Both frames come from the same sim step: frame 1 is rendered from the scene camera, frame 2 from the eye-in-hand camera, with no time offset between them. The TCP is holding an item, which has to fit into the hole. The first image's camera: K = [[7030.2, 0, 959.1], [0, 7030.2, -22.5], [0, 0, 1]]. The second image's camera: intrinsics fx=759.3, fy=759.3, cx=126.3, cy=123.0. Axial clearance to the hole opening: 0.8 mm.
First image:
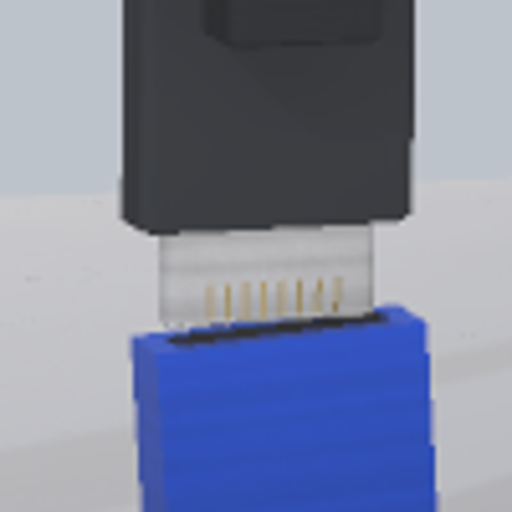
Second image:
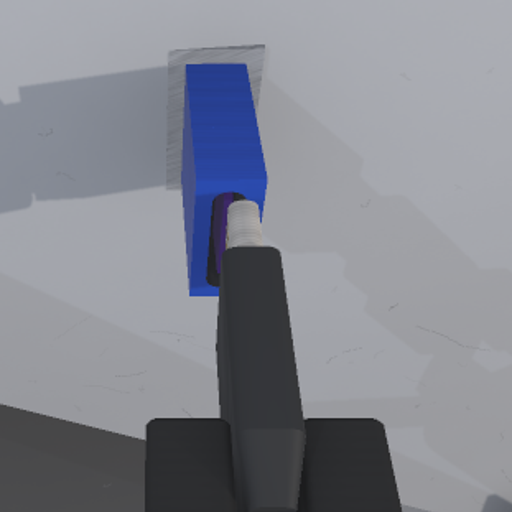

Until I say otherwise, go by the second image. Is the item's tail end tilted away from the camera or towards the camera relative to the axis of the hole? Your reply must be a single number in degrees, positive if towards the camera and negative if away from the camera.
-4

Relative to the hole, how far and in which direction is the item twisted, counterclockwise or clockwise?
It's twisted 2° counterclockwise.

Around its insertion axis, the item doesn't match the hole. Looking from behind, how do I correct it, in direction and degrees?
Clockwise by 2°
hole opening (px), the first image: [278, 328]
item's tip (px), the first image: [266, 317]
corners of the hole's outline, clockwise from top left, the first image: [161, 337], [380, 311], [394, 320], [175, 346]
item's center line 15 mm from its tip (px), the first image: [268, 163]
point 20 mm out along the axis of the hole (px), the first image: [266, 123]
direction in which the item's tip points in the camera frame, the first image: [-0.03, 0.99, 0.16]
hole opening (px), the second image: [225, 242]
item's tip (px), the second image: [239, 244]
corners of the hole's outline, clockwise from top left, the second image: [213, 192], [248, 192], [236, 286], [205, 287]
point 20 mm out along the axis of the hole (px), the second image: [240, 367]
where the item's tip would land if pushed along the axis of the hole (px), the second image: [239, 239]
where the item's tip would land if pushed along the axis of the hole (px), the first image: [266, 325]

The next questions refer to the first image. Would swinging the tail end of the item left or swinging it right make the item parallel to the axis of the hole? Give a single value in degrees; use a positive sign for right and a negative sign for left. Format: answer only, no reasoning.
-4

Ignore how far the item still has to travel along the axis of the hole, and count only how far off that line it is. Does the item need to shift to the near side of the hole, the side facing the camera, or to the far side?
near
